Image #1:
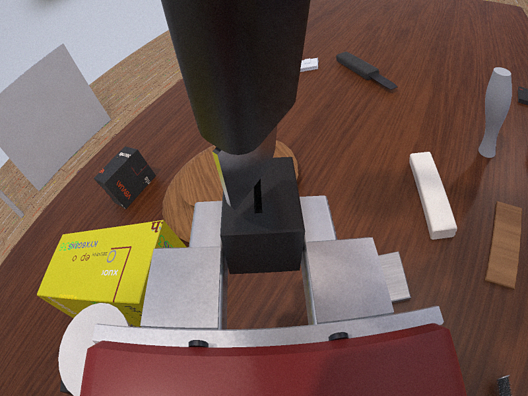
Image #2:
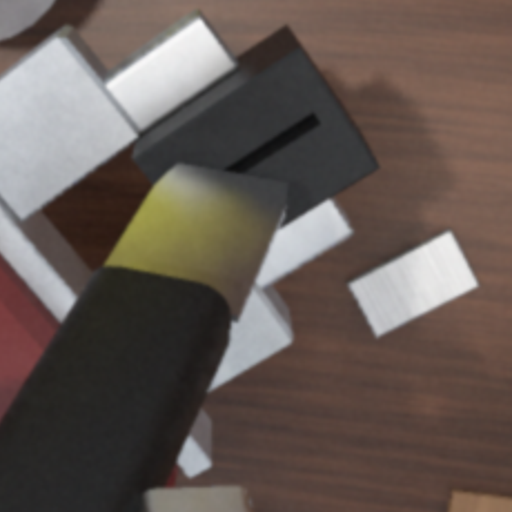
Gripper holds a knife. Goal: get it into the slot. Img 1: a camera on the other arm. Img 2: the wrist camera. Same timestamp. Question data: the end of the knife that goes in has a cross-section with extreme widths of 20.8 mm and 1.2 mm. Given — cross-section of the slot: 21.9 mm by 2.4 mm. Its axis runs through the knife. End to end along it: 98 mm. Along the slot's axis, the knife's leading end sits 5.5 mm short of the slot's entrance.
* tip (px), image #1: [252, 186]
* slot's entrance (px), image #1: [257, 187]
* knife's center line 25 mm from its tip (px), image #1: [250, 141]
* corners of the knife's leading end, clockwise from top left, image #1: [269, 164], [270, 165], [235, 210], [233, 209]
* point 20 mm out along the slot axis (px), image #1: [254, 136]
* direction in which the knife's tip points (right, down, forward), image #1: [-0.01, 0.36, 0.93]
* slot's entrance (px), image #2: [261, 153]
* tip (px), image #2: [232, 174]
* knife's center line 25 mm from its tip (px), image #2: [185, 261]
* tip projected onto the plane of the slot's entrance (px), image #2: [231, 164]
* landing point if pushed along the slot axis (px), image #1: [253, 199]
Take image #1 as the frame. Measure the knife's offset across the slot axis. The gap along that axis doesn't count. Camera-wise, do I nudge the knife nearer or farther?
farther
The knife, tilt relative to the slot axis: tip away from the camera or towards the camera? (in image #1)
away
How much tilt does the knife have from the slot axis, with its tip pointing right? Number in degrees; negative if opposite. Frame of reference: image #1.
-0.6
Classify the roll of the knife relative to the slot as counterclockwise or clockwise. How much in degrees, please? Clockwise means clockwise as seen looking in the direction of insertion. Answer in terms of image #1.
37.8 degrees clockwise
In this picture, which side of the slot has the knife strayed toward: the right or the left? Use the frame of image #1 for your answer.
It has strayed toward the left.
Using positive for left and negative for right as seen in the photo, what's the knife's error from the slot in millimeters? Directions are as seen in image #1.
+1.4 mm
